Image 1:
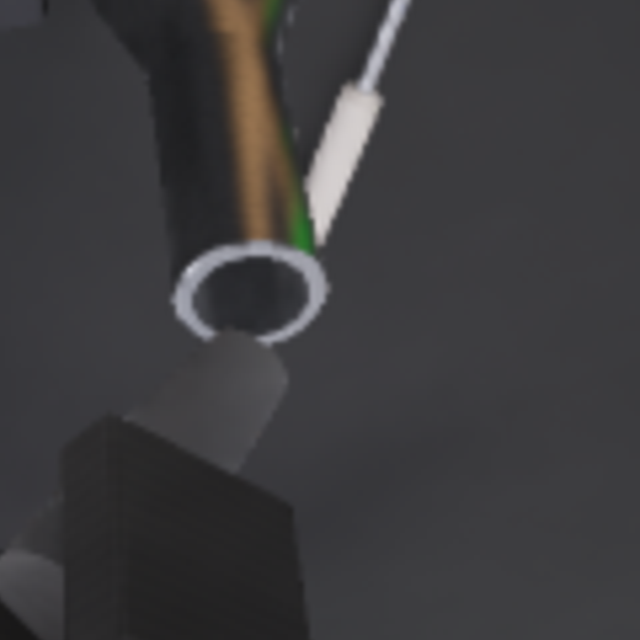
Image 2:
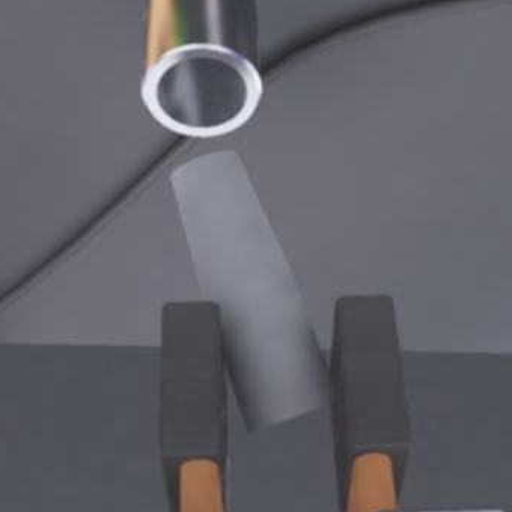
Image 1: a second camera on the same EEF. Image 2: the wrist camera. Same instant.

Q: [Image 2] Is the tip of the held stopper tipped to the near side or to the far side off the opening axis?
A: Near side
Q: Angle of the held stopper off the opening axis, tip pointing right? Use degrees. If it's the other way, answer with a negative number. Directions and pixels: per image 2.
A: -19
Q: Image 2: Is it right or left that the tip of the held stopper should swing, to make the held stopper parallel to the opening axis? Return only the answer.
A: Right
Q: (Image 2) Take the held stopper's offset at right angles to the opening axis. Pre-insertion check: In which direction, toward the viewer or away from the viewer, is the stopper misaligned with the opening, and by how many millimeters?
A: Away from the viewer, 3 mm
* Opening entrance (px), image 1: (251, 298)
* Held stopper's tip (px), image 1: (245, 367)
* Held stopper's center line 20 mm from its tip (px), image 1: (151, 484)
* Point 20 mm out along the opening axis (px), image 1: (272, 436)
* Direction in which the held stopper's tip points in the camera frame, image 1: [0.54, -0.65, 0.53]
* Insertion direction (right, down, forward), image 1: [-0.03, -0.82, 0.57]
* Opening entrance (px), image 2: (201, 94)
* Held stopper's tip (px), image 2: (203, 165)
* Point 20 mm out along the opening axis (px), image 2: (202, 194)
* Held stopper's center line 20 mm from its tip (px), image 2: (250, 296)
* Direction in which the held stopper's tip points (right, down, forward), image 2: [-0.34, -0.94, 0.07]
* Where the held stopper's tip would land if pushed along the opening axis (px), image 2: (203, 108)
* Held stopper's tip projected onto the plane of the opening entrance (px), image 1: (233, 288)
